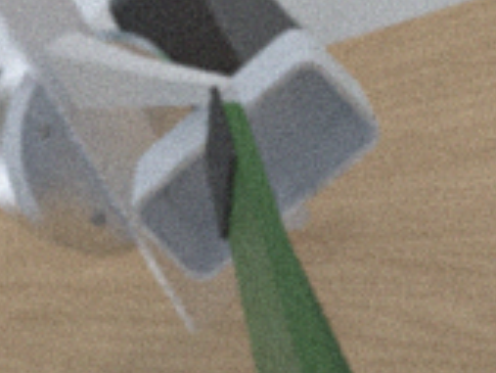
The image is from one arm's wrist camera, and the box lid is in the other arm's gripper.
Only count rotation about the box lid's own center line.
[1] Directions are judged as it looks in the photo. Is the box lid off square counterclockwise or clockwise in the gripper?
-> counterclockwise
